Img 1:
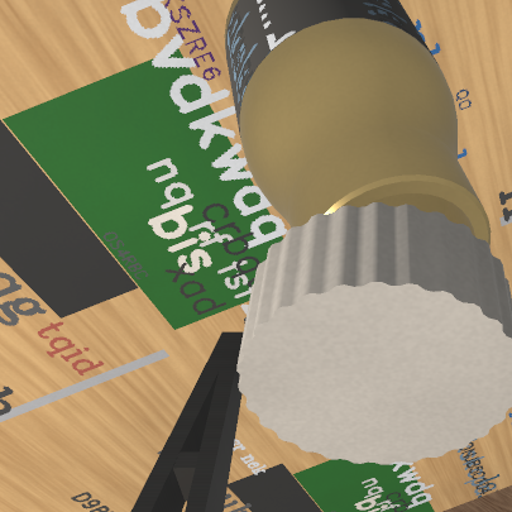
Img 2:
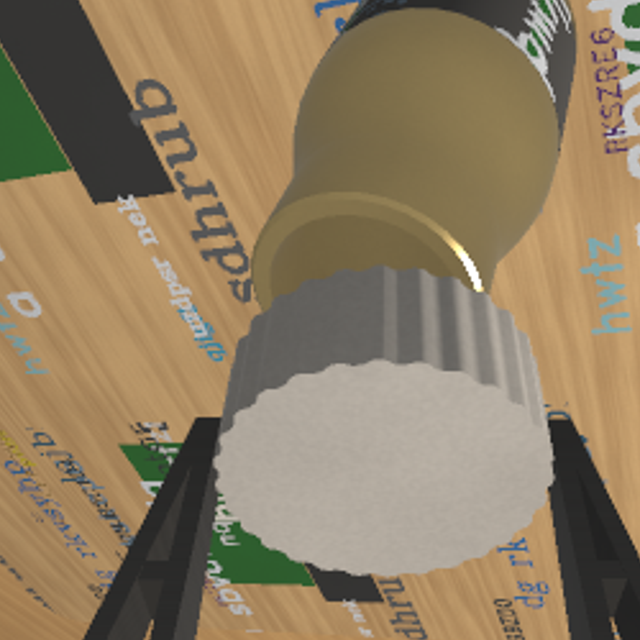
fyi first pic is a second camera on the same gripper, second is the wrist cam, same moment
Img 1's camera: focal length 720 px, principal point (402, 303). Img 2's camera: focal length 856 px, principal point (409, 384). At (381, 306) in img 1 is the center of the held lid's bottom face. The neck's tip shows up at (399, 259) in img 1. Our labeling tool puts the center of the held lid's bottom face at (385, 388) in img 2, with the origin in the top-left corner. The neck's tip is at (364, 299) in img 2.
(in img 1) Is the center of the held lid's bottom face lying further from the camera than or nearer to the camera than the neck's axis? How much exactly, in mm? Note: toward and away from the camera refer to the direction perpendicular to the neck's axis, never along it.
Nearer, 4.2 mm
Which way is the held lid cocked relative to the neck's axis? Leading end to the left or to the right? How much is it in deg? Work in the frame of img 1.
Right, 12.9 degrees
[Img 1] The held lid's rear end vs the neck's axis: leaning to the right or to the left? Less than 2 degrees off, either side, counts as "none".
Left
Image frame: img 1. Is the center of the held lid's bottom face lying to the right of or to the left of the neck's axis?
Left
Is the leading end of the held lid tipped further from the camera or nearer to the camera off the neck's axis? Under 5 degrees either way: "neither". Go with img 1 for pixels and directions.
neither
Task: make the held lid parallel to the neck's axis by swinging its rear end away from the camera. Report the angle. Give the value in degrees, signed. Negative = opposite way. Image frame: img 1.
3.4
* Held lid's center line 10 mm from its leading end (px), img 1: (381, 358)
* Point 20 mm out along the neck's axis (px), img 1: (433, 350)
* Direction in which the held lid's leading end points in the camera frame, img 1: [-0.02, -0.70, 0.71]
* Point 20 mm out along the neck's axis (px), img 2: (320, 408)
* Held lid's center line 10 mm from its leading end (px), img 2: (384, 450)
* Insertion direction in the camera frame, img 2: [0.21, -0.68, 0.70]
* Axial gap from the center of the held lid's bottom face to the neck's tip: 12.4 mm
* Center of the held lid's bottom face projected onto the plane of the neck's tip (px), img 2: (407, 323)
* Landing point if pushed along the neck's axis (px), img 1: (363, 251)
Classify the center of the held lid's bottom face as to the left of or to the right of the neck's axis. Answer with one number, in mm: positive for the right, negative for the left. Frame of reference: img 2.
6.3
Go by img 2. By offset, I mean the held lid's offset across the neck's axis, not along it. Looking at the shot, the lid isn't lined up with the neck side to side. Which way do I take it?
Left
